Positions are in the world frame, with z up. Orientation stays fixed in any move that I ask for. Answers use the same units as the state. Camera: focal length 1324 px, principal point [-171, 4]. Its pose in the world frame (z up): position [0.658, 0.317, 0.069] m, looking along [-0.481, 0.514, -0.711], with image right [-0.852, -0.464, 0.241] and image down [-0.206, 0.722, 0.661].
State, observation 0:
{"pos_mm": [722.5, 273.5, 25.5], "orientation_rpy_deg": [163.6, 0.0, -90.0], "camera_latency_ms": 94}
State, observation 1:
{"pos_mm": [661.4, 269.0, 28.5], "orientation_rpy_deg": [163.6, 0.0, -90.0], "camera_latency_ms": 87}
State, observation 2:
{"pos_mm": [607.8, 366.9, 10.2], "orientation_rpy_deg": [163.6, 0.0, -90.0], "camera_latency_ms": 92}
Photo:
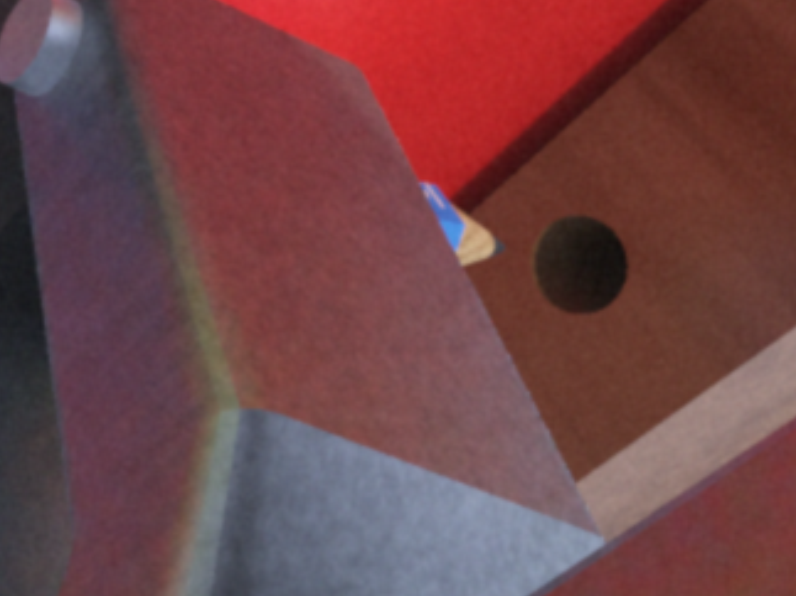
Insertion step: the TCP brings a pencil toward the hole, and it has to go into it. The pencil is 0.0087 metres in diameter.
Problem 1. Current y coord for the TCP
366.9 mm
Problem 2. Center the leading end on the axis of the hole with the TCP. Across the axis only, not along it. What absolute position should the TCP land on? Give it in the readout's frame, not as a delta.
[607.8, 366.9, 10.4]
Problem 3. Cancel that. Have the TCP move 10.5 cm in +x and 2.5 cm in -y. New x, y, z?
[712.8, 341.9, 10.2]
